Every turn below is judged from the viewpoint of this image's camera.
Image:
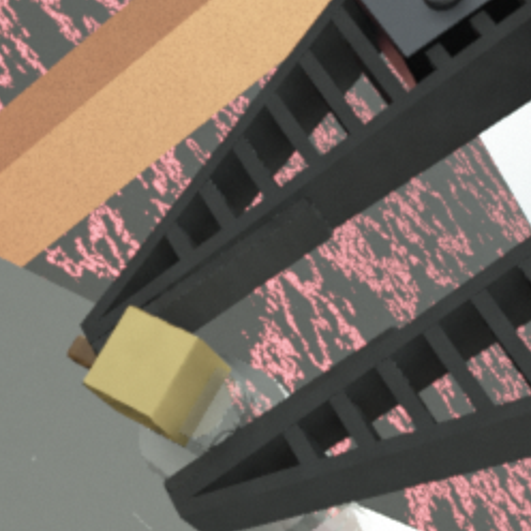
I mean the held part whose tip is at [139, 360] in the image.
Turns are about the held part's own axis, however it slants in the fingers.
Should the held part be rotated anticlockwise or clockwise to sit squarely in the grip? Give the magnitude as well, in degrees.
clockwise, 29°
